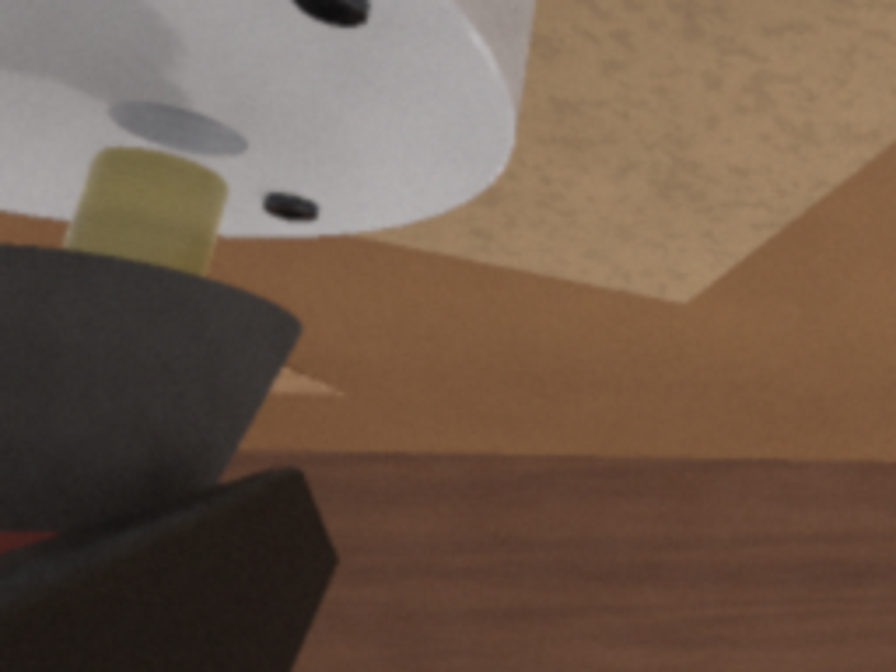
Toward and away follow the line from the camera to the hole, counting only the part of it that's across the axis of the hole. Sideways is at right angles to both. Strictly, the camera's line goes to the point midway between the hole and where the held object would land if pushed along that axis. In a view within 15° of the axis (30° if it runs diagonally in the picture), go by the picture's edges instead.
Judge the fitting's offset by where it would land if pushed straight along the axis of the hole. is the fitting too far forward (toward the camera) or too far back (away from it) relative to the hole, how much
too far forward, 2.3 mm
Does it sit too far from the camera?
No.
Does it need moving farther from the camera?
Yes.
